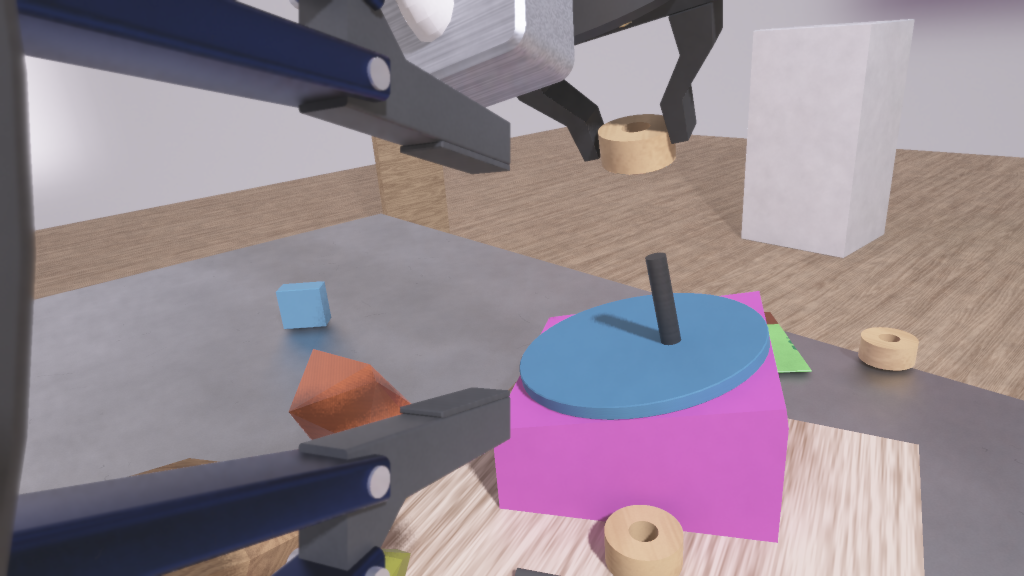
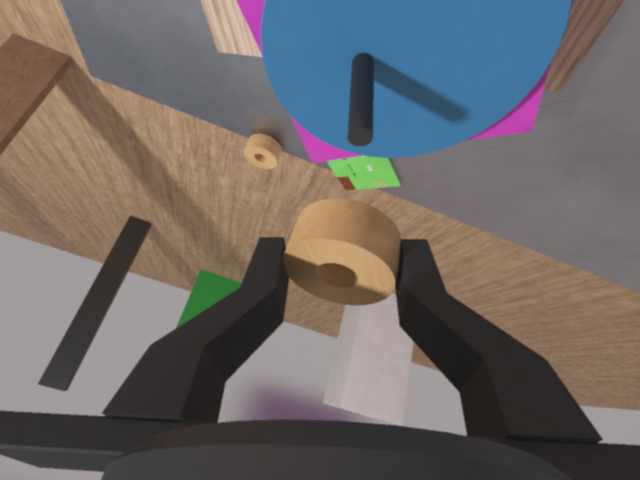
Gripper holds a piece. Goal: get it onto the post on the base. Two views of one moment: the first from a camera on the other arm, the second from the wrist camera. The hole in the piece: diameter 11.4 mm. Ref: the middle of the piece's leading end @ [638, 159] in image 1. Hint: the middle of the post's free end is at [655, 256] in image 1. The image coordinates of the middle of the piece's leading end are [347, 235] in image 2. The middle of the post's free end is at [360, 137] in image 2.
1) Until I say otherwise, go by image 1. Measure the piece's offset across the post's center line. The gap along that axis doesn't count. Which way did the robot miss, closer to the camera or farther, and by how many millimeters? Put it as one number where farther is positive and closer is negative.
-6.9 mm
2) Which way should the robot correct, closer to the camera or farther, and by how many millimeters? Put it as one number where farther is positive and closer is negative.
+6.9 mm
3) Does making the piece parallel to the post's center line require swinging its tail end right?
no
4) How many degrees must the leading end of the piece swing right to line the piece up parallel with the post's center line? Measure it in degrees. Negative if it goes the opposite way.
5
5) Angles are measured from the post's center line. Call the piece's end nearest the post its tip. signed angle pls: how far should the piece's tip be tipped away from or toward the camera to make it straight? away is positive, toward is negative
-13°
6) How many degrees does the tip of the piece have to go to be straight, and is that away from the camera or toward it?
13°, toward the camera
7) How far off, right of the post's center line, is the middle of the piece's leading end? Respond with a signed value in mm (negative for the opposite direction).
0.2
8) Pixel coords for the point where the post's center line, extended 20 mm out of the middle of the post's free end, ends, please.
[647, 212]
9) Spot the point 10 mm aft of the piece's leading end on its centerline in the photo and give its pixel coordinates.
[636, 136]
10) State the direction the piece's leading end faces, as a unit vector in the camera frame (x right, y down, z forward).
[0.17, 0.84, 0.52]
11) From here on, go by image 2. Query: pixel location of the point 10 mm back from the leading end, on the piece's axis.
[340, 264]
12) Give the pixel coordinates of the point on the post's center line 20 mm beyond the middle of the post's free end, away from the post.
[358, 182]
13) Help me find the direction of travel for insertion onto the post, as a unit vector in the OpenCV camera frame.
[0.09, -0.88, 0.47]
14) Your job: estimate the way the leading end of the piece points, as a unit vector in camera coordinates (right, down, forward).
[0.26, -0.77, 0.59]
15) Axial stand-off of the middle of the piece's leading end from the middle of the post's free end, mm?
44.3 mm
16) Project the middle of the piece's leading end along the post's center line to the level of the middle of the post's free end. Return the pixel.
[353, 123]
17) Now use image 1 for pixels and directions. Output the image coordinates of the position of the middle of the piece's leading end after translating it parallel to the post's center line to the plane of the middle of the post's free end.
[656, 261]
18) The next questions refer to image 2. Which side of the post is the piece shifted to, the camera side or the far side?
The camera side, 6.4 mm.
